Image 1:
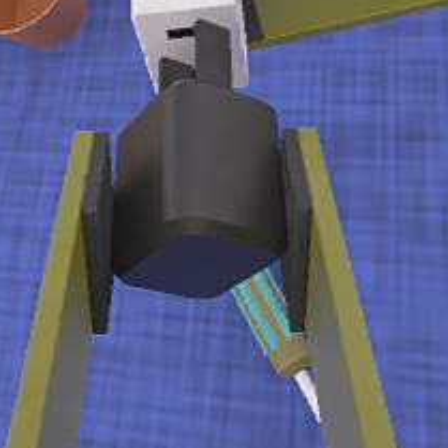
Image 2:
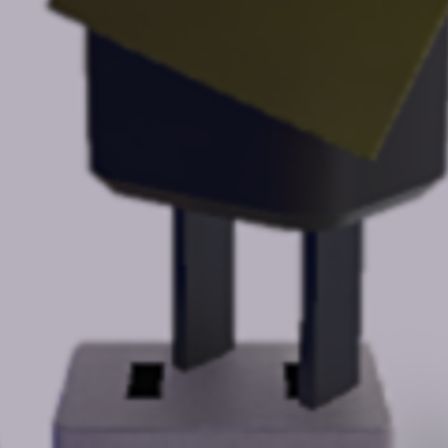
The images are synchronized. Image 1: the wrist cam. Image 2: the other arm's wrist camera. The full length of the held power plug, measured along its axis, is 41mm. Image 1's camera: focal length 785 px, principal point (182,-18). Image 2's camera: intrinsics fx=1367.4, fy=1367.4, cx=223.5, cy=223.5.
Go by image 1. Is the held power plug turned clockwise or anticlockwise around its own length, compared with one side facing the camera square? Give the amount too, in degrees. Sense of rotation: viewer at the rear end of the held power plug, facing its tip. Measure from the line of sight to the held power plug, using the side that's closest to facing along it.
Clockwise, 31 degrees

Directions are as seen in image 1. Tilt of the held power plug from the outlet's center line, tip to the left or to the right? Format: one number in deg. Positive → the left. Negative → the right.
-1

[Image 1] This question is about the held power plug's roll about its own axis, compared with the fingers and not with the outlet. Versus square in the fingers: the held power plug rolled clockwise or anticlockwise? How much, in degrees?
Clockwise, 31 degrees

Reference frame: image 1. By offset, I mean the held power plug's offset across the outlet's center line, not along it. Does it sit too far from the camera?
No.

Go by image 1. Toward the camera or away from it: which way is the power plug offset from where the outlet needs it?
Toward

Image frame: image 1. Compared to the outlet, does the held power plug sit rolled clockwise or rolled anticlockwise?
Clockwise

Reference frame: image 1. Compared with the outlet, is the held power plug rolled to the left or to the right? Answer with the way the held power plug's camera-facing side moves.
Right
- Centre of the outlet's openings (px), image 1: (193,53)
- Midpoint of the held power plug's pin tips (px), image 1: (193,43)
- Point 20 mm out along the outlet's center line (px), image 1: (197,151)
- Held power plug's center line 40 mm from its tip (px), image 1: (197,264)
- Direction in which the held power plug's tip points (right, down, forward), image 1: [0.00, -0.75, 0.66]
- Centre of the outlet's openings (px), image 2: (224,380)
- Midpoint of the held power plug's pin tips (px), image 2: (264,379)
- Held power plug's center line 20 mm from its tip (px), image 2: (266,137)
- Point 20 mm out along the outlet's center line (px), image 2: (224,140)
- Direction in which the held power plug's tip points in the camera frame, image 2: [0.00, 0.96, 0.27]
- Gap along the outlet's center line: 0 mm
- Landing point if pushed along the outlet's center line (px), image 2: (264,382)
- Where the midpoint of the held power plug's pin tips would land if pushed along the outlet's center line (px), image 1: (193,42)

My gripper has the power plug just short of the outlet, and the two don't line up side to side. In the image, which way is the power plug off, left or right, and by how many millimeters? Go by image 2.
Right, 3 mm

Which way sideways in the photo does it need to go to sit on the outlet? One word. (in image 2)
left
